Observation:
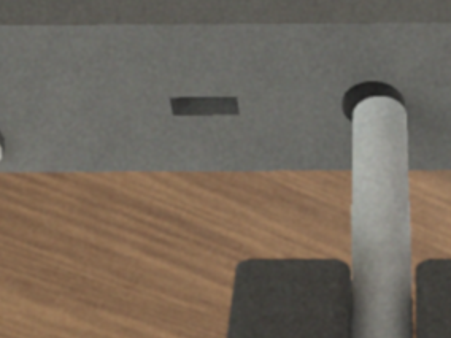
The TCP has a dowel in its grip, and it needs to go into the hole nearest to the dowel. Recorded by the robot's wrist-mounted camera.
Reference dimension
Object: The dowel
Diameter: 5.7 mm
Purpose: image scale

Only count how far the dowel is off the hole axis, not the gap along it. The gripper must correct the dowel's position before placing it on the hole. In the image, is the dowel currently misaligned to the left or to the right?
To the right
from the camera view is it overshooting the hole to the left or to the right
to the right
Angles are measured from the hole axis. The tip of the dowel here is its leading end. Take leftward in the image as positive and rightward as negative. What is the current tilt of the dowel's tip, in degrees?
2°
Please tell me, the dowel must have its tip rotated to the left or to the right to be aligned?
To the right.
